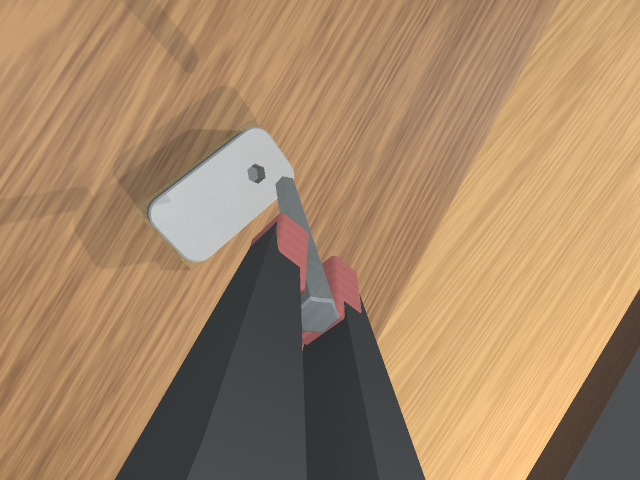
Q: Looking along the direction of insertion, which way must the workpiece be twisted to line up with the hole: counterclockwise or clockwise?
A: clockwise
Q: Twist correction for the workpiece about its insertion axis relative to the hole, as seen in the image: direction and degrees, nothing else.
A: clockwise 13°
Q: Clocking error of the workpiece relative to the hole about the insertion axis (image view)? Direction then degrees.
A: CCW 13 deg
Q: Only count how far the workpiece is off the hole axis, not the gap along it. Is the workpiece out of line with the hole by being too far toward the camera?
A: No
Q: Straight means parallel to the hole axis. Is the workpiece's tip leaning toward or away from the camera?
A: It's leaning away from the camera.
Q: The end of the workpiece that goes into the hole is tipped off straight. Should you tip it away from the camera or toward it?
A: toward
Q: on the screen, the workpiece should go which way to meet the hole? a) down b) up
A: b
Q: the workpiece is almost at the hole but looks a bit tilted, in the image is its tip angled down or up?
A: its tip is angled up.
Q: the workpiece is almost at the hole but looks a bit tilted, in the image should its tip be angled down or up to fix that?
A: its tip should be angled down.
